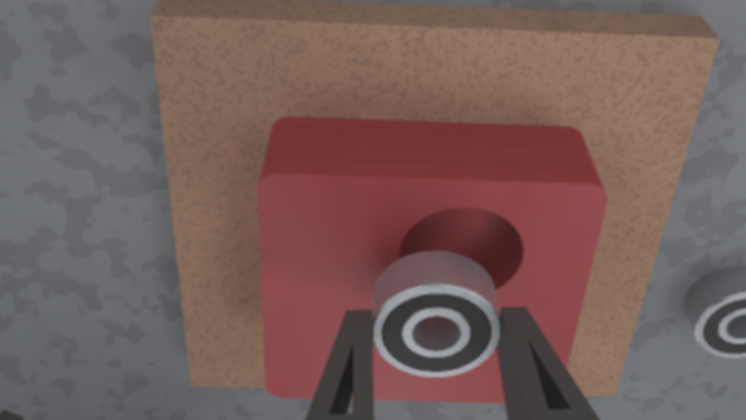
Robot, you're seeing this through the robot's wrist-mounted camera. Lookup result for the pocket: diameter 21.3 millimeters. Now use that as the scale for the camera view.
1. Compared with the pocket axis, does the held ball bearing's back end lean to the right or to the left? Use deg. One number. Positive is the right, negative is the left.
-1
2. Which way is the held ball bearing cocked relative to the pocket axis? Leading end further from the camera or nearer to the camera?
further
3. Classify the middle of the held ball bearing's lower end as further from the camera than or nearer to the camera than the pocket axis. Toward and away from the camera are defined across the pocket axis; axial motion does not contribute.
further
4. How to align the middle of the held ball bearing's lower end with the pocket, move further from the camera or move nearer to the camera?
nearer
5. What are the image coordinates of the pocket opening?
(461, 254)
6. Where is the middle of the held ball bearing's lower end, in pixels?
(434, 297)
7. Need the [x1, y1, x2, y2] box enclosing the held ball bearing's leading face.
[372, 250, 495, 341]
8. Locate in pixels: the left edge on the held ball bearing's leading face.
(373, 302)
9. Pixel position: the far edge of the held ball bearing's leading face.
(439, 340)
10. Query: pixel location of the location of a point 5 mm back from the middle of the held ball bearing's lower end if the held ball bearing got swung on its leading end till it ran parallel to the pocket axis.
(436, 323)
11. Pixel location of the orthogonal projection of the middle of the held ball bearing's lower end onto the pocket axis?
(463, 274)
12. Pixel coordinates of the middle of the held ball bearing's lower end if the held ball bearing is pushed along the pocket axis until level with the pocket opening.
(432, 277)
